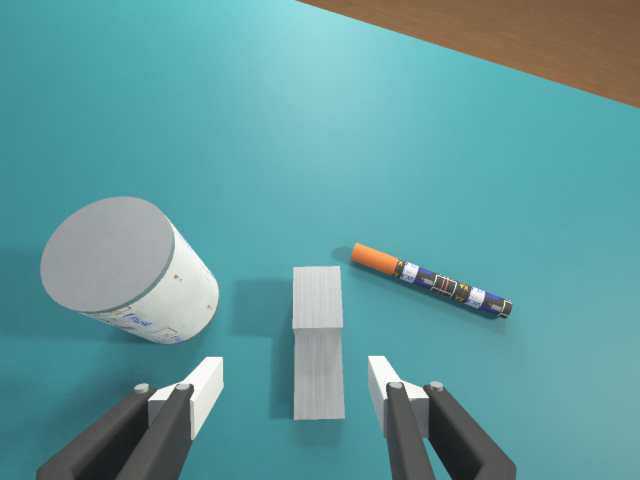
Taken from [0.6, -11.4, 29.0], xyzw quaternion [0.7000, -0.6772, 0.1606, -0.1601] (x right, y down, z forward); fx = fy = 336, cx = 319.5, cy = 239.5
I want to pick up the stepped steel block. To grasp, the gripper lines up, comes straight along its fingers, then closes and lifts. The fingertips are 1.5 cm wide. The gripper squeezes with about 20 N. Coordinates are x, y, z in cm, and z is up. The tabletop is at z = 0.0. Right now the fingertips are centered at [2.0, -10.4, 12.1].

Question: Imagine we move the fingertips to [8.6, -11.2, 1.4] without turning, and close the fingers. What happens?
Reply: It's held firmly, and lifts cleanly.

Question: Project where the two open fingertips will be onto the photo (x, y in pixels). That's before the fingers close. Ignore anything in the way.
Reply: [276, 300] and [357, 299]

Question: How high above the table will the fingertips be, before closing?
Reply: 1.4 cm

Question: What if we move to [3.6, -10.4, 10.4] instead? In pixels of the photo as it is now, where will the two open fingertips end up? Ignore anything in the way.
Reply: [236, 344] and [363, 343]

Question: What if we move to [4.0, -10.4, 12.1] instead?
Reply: [229, 329] and [366, 328]

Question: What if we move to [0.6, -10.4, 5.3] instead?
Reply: [246, 406] and [354, 405]

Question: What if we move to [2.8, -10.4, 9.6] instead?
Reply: [237, 361] and [361, 360]

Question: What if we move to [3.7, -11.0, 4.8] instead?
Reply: [262, 356] and [361, 355]

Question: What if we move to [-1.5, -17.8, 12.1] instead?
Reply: [384, 468] and [545, 466]

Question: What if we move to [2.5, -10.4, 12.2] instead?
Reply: [224, 361] and [367, 360]

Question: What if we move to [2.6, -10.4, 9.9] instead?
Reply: [235, 365] and [361, 364]
